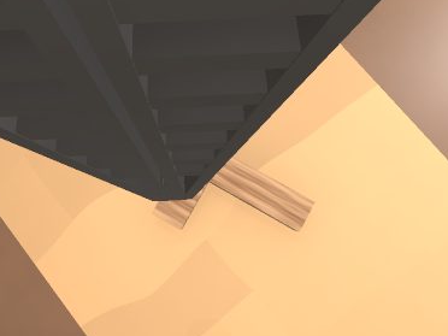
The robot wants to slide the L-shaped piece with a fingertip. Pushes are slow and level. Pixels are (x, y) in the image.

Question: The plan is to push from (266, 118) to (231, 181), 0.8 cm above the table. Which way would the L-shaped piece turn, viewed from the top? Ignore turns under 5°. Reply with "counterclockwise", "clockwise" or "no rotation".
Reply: no rotation

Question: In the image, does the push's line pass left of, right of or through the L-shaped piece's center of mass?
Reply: Through it

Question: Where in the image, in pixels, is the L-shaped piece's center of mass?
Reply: (227, 187)
